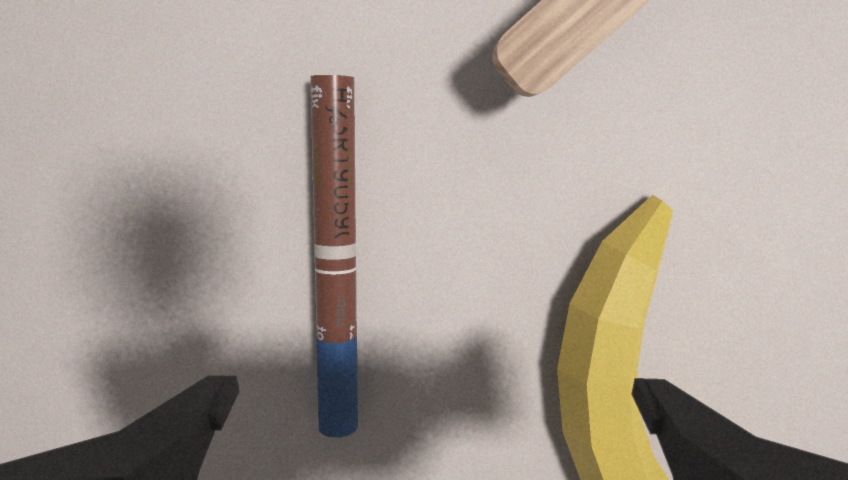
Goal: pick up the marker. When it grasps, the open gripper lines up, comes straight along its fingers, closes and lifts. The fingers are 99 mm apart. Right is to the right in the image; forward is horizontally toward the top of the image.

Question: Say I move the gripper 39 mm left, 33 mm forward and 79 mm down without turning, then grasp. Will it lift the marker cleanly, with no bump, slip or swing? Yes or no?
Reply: Yes

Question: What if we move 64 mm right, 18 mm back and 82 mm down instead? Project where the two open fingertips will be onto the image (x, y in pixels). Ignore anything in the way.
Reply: [471, 335] and [718, 336]

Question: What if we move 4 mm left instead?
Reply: [224, 382] and [617, 385]
